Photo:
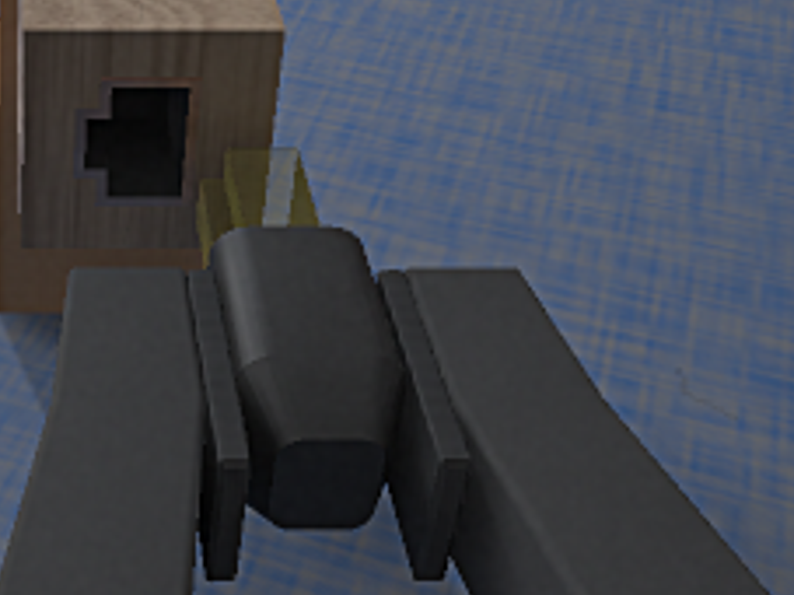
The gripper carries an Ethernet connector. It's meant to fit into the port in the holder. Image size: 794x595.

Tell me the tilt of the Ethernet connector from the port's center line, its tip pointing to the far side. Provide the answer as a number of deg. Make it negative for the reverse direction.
0

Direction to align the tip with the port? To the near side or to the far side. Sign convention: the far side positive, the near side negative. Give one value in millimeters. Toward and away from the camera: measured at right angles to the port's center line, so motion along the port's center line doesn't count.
-7.7

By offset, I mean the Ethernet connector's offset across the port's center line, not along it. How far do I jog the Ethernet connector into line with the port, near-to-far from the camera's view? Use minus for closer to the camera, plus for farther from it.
-7.7 mm

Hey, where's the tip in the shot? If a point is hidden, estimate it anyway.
(256, 199)

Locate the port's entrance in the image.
(147, 144)

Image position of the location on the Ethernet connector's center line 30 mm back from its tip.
(307, 411)

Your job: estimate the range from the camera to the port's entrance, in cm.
14.8 cm

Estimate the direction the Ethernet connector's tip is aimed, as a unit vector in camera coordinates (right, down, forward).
[0.00, -0.58, 0.82]

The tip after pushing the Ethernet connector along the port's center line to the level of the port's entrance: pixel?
(254, 191)

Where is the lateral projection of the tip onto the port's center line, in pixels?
(148, 151)

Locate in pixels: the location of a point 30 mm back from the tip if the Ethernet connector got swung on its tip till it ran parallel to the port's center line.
(307, 410)
